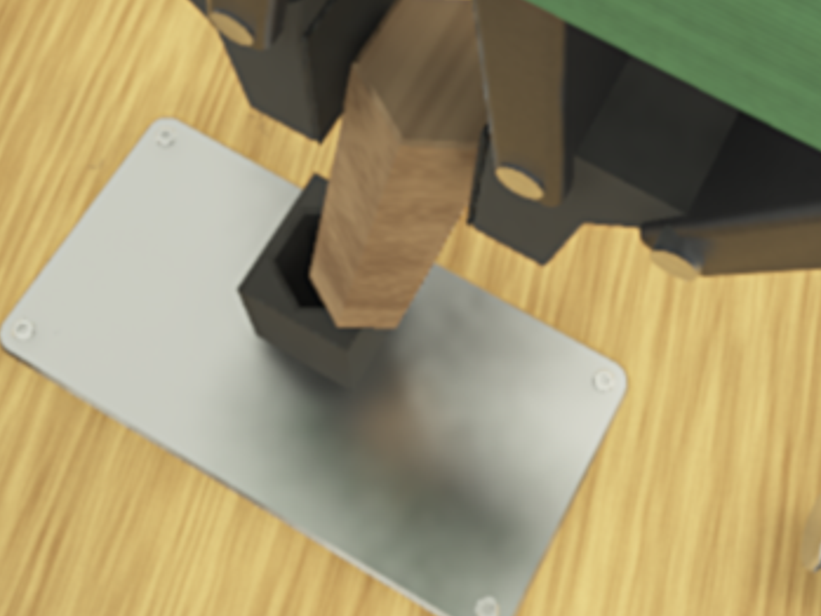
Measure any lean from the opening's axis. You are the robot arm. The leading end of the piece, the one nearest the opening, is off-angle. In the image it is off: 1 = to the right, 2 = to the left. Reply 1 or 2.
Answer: 2
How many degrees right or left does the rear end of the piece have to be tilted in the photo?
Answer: 6° left.
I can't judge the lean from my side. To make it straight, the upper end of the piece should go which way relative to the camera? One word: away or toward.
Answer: away
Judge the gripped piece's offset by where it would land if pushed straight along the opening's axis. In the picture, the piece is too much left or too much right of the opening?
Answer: Too much right
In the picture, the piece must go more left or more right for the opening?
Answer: More left
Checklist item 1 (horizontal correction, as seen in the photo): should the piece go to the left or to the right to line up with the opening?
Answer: Left
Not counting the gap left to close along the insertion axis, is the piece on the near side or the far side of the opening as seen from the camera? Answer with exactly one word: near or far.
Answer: near
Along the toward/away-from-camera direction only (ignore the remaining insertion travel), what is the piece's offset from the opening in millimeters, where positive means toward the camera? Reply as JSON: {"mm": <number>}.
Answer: {"mm": 5.5}
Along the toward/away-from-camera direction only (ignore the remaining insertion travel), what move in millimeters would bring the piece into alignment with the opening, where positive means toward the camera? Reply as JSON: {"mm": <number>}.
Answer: {"mm": -5.5}
